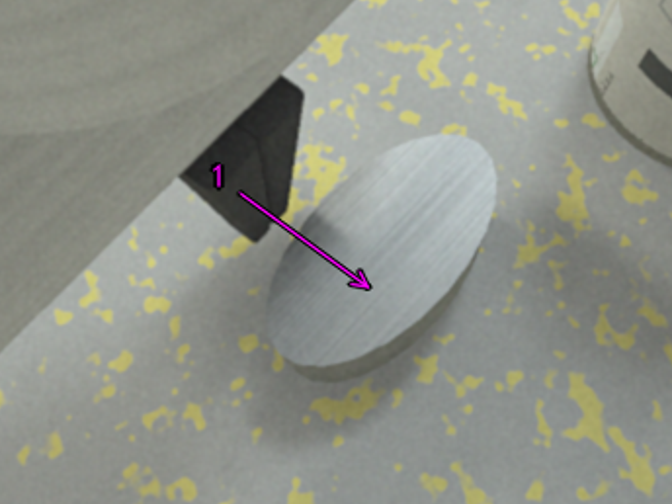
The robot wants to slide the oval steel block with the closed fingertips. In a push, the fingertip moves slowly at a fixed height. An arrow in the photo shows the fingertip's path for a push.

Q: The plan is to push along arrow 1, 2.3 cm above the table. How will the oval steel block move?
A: It slides, and turns counterclockwise by about 25° (seen from above).

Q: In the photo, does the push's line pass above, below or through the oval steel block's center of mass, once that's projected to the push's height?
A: Below it

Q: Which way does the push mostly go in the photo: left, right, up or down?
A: right

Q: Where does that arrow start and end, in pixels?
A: From (240, 193) to (367, 286)
